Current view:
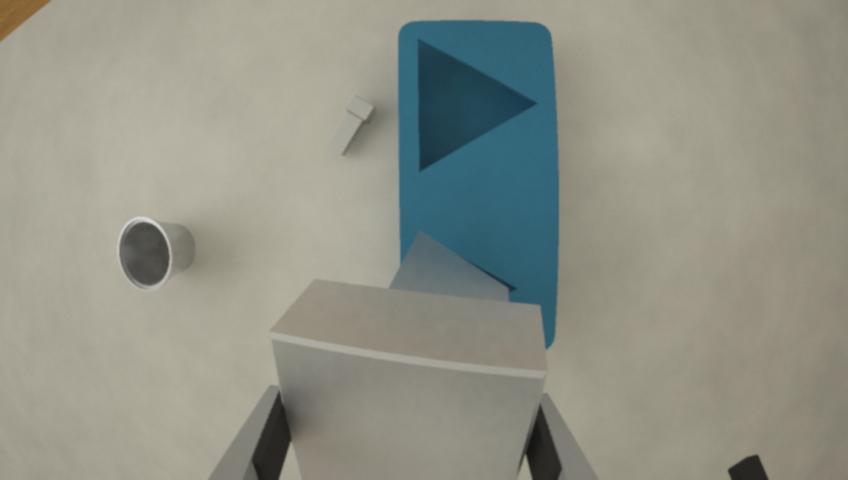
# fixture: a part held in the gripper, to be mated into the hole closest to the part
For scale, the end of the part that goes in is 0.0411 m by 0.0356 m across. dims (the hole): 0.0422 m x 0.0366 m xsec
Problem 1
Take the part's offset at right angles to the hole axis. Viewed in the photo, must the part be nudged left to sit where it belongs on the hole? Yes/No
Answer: No
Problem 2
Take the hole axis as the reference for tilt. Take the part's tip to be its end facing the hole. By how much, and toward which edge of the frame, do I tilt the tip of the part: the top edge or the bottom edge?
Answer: 16° toward the bottom edge
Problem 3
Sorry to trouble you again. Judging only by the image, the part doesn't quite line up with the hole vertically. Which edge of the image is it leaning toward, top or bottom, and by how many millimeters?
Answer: Top, 6.3 mm
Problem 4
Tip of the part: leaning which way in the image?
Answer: Right
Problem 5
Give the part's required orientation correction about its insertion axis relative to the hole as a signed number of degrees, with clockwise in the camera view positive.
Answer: -5°
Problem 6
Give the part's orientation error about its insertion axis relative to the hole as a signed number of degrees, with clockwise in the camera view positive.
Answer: 5°
